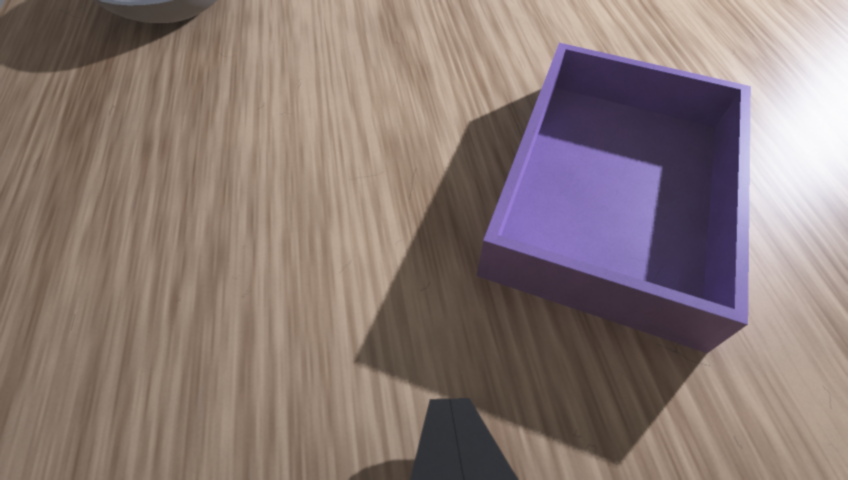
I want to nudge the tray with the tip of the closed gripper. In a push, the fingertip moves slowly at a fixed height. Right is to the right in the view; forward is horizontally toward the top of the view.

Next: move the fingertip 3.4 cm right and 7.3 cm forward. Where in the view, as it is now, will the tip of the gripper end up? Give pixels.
(529, 219)

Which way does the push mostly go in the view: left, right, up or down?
up

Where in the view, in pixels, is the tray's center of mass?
(618, 181)

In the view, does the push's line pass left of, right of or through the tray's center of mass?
Left of it

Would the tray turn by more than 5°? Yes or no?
Yes

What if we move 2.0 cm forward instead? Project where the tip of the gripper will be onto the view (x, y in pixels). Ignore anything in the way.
(447, 347)
